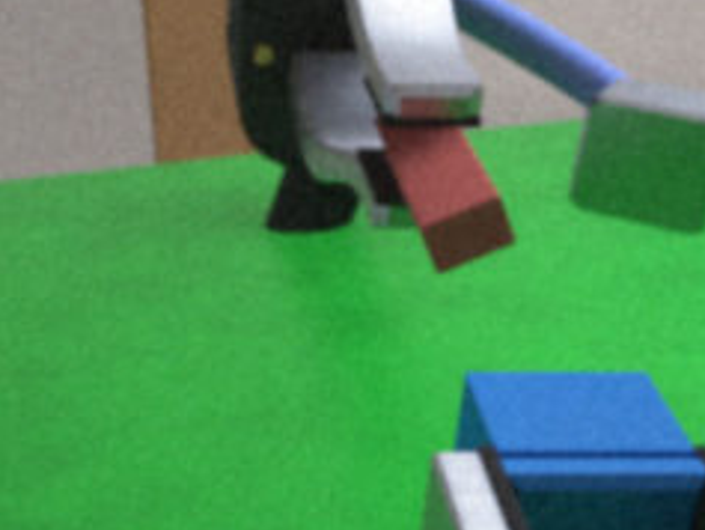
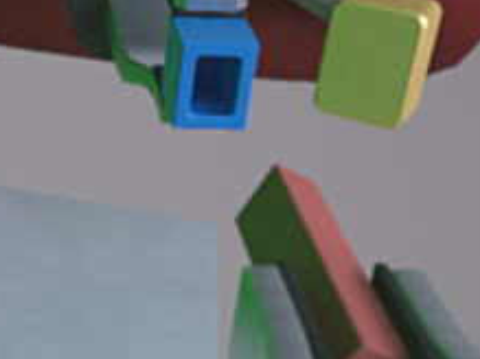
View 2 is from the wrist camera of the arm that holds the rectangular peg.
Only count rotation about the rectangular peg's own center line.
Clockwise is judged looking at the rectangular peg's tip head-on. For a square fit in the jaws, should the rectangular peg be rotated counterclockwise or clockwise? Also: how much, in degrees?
Clockwise, 25 degrees
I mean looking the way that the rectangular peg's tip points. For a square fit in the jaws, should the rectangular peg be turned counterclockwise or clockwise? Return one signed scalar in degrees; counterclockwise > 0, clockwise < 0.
25
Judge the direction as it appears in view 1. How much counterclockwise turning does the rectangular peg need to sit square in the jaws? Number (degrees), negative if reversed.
-25
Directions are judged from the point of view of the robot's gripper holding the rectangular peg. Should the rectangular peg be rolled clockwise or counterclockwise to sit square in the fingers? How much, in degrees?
Counterclockwise, 25 degrees
